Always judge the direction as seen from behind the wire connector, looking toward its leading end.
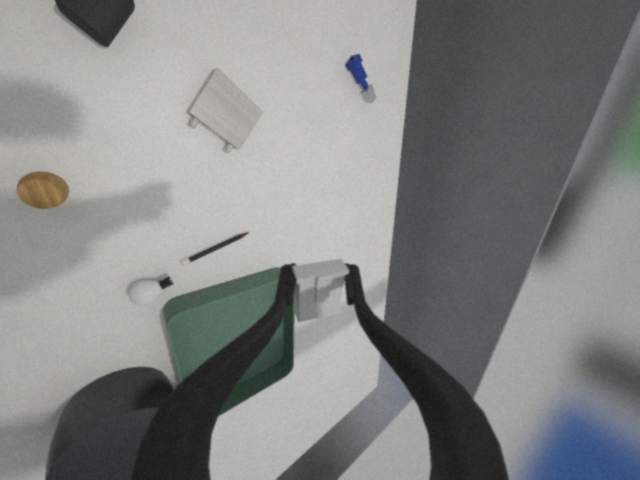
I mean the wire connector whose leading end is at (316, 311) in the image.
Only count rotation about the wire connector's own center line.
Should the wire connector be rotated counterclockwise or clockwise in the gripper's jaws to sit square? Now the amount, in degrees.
18° clockwise
